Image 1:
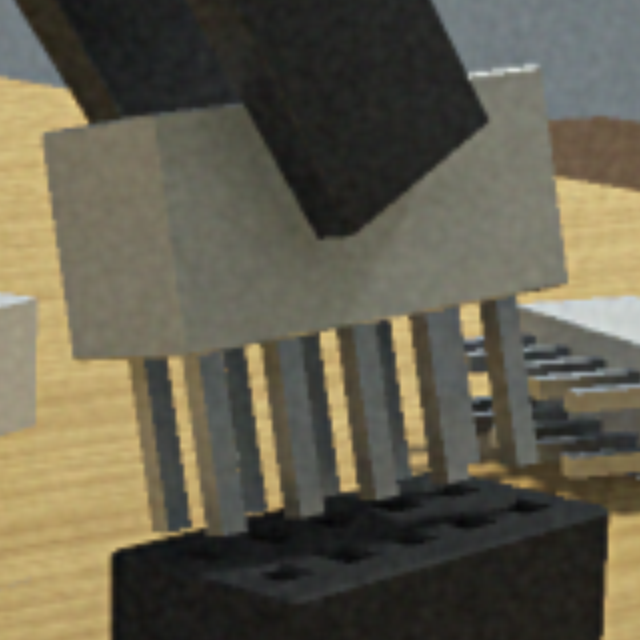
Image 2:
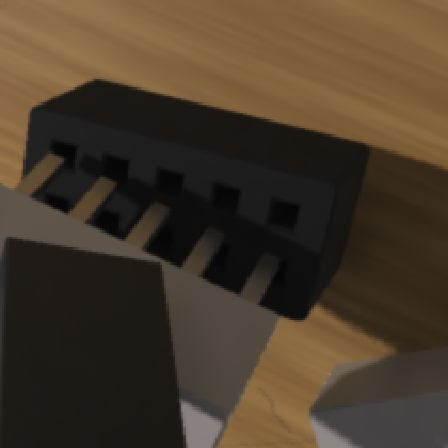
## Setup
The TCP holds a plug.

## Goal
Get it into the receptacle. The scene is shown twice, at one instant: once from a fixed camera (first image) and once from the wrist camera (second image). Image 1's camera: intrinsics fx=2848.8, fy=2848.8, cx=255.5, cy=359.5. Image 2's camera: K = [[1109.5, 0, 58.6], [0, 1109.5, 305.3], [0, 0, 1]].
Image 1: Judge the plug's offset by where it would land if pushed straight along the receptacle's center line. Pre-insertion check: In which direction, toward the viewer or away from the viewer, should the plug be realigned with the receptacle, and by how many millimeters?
Toward the viewer, 2.1 mm

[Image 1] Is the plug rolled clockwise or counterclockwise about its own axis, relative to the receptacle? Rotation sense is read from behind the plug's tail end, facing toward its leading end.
Clockwise

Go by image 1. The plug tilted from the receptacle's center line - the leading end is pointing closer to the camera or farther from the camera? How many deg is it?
Closer, 7 degrees

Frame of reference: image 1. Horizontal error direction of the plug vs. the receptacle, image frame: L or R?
L

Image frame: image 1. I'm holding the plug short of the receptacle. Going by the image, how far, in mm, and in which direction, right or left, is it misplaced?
1.8 mm, left

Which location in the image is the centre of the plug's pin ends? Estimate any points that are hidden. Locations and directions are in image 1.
x=350, y=496

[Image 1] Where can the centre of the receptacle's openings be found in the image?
x=369, y=528

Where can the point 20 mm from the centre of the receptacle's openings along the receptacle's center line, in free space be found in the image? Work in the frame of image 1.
x=378, y=298

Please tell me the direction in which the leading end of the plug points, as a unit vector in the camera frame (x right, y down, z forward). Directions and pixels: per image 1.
[0.14, 0.99, 0.07]

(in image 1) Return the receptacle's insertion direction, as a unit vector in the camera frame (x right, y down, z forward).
[-0.03, 0.98, 0.20]

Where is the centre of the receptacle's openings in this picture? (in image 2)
x=164, y=212

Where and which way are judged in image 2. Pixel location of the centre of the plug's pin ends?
x=152, y=234

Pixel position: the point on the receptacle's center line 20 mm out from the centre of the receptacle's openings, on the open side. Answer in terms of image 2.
x=108, y=258

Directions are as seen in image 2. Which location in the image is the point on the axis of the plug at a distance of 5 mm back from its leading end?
x=138, y=252

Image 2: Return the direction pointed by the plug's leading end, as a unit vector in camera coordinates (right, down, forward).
[0.42, -0.53, 0.73]

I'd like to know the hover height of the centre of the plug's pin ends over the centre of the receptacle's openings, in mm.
2.2 mm

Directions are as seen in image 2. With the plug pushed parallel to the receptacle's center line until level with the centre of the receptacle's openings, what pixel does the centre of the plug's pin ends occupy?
x=157, y=230

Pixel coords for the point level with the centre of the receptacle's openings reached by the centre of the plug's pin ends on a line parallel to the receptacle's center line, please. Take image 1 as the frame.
x=349, y=521
